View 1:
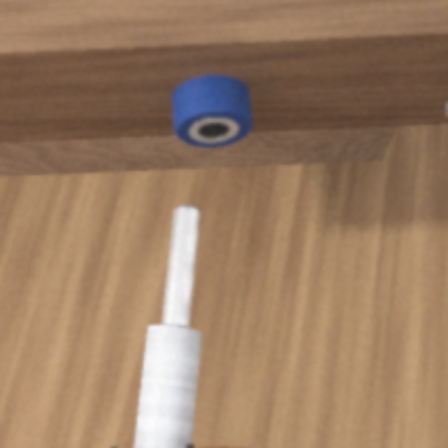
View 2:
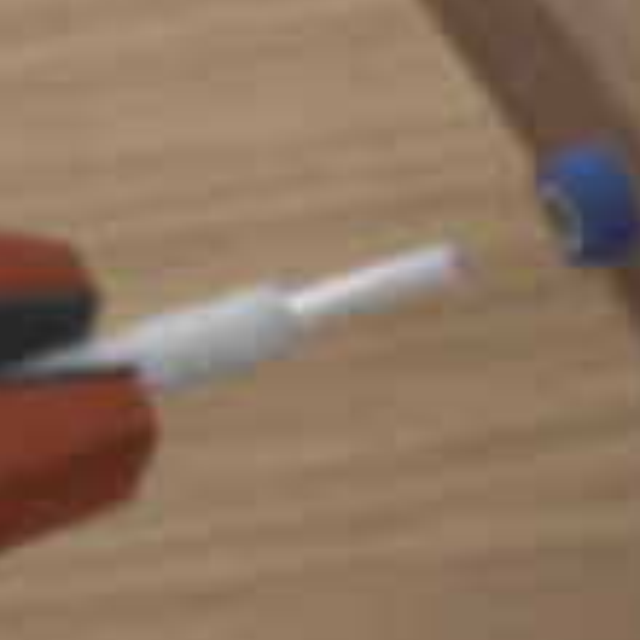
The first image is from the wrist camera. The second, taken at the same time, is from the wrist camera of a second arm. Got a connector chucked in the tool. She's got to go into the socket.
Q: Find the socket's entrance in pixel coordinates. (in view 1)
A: [213, 130]

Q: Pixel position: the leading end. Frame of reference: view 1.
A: [187, 207]

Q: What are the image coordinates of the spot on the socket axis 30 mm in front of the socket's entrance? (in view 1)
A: [232, 331]

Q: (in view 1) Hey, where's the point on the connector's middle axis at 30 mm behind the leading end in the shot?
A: [165, 419]

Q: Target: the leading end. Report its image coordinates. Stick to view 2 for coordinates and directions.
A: [457, 261]

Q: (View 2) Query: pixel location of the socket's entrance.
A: [561, 217]

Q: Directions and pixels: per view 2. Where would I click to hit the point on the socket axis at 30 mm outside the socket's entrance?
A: [278, 325]

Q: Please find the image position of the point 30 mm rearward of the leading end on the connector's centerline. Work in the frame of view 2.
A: [171, 355]

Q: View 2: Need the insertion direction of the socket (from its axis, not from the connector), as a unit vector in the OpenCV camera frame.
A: [0.91, -0.33, 0.25]

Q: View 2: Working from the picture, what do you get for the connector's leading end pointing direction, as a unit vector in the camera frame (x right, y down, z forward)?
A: [0.95, -0.31, 0.03]

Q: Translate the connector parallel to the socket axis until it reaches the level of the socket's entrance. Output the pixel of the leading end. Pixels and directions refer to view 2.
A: [538, 230]

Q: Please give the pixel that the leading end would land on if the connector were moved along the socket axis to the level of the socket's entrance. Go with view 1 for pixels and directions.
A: [183, 152]

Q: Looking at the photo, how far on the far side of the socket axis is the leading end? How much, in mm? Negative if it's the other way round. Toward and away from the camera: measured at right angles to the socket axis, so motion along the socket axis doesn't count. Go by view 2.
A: +8

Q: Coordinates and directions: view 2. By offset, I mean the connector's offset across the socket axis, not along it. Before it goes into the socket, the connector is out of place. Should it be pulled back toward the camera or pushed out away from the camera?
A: Pulled back

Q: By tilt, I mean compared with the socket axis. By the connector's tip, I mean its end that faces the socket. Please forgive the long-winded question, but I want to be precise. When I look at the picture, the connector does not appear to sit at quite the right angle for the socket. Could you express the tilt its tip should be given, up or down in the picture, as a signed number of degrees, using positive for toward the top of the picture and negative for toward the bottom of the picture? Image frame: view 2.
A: +2°

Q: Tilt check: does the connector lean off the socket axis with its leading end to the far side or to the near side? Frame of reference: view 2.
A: near side

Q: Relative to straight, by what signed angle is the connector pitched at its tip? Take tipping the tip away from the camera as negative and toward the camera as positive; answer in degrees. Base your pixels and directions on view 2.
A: +12°

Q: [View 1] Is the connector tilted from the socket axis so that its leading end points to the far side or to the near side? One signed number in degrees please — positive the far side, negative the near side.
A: -8

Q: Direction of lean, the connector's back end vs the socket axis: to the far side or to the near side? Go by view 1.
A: far side

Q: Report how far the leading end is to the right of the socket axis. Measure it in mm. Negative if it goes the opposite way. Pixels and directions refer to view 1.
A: -5

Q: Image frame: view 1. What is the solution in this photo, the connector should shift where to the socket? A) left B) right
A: B
